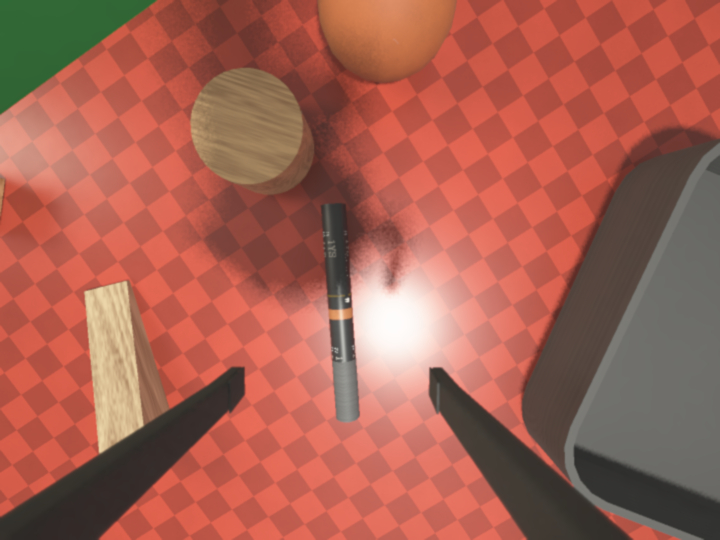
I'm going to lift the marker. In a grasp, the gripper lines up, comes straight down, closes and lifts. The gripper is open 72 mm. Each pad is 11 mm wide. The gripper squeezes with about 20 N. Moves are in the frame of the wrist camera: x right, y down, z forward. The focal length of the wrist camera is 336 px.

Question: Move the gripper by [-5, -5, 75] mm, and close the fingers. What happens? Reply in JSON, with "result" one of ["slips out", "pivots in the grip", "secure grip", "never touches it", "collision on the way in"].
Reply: {"result": "never touches it"}

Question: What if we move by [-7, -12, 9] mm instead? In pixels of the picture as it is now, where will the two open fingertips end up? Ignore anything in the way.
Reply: [236, 343] and [408, 344]

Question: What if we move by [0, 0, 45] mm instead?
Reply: [274, 352] and [411, 352]

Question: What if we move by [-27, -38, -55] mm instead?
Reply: [44, 292] and [358, 293]

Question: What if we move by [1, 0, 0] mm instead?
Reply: [247, 380] and [431, 381]

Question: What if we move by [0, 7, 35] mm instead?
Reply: [269, 370] and [414, 371]

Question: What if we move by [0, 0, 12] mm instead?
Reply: [255, 370] and [422, 371]

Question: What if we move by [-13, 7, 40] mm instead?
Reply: [246, 368] and [387, 368]

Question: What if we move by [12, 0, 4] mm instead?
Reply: [279, 377] and [457, 377]
